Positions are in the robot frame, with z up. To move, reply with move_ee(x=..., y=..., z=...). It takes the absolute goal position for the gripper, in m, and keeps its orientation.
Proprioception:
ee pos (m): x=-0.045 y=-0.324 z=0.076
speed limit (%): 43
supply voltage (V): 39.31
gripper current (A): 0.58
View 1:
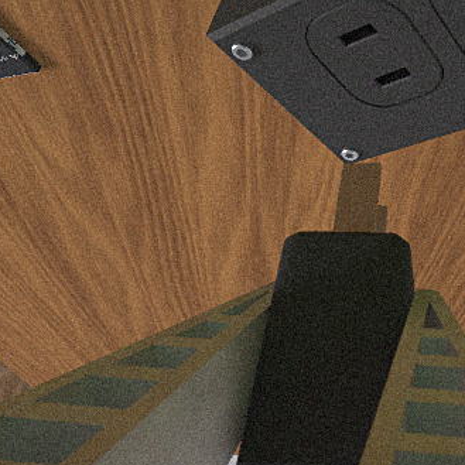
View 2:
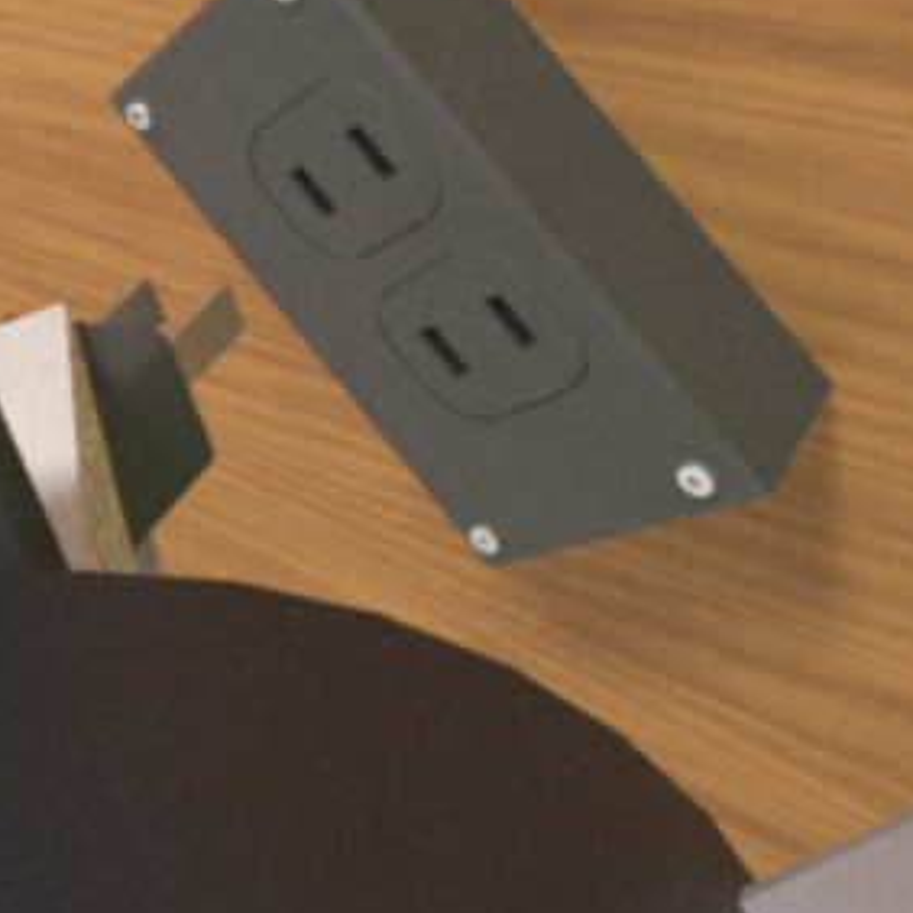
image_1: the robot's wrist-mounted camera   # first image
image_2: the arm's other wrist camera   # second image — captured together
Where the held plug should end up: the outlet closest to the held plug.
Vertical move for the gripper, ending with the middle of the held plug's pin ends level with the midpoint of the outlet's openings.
move_ee(x=-0.045, y=-0.324, z=0.047)
